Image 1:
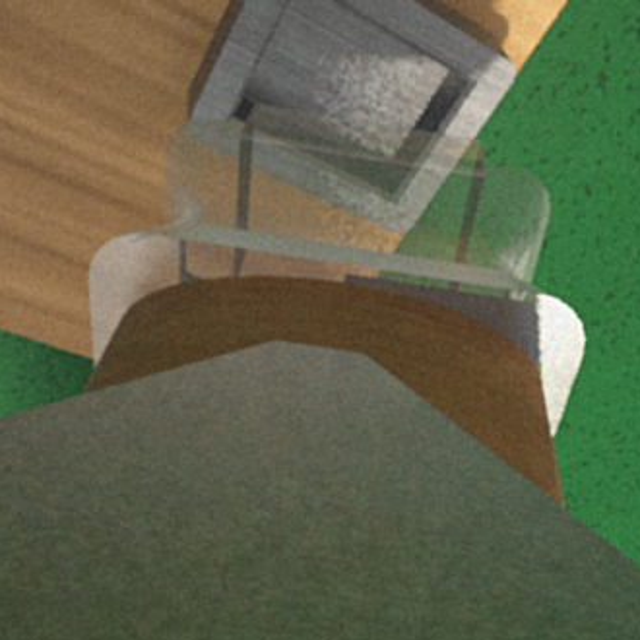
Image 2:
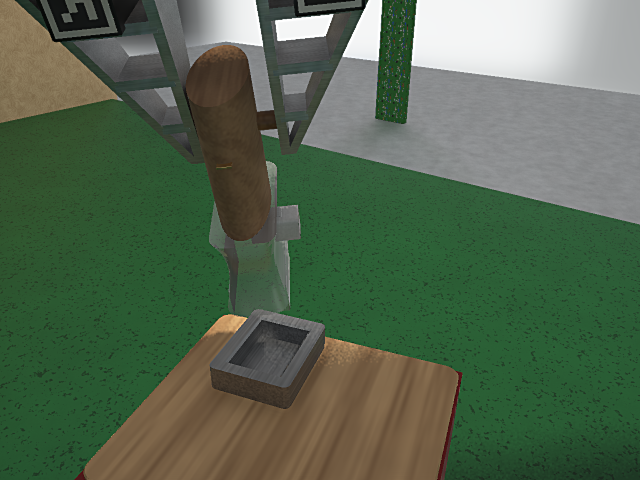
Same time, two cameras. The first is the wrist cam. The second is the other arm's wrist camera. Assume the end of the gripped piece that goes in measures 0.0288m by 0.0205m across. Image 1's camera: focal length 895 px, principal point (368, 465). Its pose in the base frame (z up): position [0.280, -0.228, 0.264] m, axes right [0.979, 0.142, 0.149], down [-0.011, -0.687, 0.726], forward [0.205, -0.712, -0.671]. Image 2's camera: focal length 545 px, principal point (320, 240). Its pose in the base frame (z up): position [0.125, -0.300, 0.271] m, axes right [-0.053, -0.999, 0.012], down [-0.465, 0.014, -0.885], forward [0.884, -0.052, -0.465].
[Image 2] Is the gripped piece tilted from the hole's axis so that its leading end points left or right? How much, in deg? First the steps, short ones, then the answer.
Leading end at (263, 286)
50 mm back along its center line: (240, 179)
If it were straight, that would be at (258, 163)
The difference has a component of 17.8 px left
At about 3.0 px/mm, that's 17.8 / 3.0 = 5.9 mm
Its back end leans asin(5.9 / 50) = 7° that way, so its leading end points right
So: Right, 7°
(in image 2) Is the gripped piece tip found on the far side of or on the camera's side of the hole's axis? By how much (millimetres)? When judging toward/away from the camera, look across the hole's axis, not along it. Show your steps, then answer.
Image 2: leading end at (263, 286), hole at (270, 344)
Image 1: leading end at (358, 194), hole at (352, 101)
Let g be the gap along the axis, d the offset away from image 2's camera, and s the offset to the right in image 2
s ≈ -1.6 mm
In image 2 it looks 22.2 mm out along the axis: 0.78 g + 0.62 d = 22.2
In image 1 it looks -2.8 mm across the axis (right is positive): 0.94 d - 0.35 s = -2.8
Solving: g = 31.3 mm, d = -3.6 mm
So: Camera's side, 3.6 mm
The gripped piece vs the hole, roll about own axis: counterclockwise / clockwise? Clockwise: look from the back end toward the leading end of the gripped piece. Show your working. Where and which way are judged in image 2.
Across its leading end, its midline runs from (238, 288) to (288, 283)
Matched to the hole, that would run from (241, 281) to (286, 291)
So it's rolled about 23° counterclockwise
So: Counterclockwise
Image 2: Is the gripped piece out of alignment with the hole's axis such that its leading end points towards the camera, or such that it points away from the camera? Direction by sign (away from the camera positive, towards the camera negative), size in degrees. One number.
12
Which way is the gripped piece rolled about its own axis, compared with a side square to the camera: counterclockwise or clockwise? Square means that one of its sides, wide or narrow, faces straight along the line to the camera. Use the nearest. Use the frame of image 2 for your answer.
Clockwise
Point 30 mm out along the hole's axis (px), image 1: (381, 200)
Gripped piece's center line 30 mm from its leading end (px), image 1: (341, 304)
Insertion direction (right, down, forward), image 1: [-0.15, -0.73, 0.67]
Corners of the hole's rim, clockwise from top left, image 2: (261, 318), (309, 329), (279, 374), (227, 360)
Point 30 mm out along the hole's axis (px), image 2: (267, 283)
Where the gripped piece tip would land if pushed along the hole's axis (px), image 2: (266, 350)
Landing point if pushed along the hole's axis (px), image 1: (330, 91)
